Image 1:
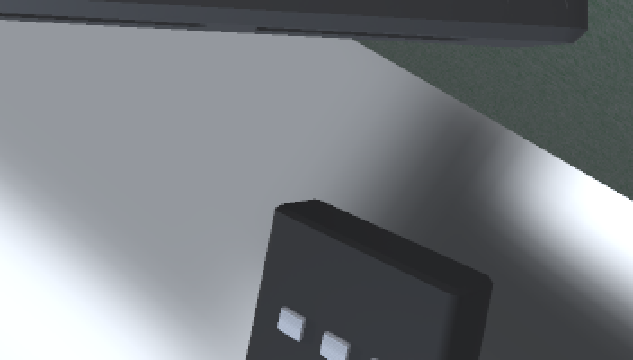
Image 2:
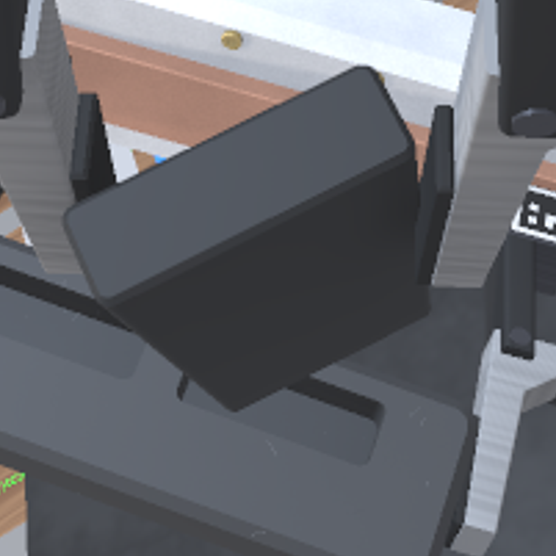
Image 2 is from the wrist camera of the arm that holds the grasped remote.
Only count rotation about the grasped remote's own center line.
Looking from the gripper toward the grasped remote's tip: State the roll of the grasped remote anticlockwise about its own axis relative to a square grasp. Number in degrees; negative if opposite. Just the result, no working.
28
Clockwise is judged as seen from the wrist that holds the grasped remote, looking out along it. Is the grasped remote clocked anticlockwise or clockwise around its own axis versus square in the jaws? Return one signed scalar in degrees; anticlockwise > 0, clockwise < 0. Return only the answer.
28
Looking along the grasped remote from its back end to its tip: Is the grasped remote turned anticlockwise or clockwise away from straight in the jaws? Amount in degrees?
28° anticlockwise
